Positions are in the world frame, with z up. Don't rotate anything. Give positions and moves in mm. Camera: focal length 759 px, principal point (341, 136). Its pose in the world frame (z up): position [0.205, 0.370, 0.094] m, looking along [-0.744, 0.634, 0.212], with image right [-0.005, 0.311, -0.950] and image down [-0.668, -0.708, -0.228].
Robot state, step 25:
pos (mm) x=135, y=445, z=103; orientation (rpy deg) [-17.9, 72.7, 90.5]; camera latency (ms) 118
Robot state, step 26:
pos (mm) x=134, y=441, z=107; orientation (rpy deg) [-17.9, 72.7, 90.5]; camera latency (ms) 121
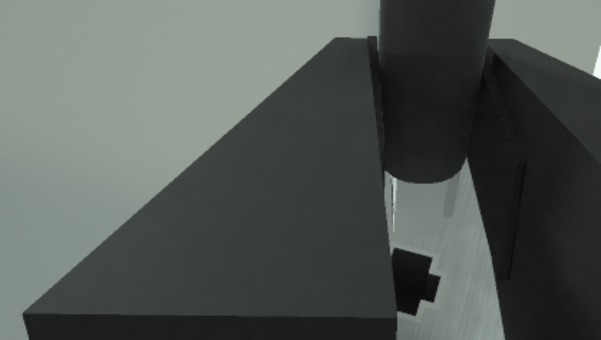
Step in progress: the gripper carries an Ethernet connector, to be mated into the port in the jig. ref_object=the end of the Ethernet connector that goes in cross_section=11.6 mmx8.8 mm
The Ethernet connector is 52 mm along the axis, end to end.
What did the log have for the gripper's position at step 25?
x=135, y=445, z=103
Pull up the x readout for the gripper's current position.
134 mm
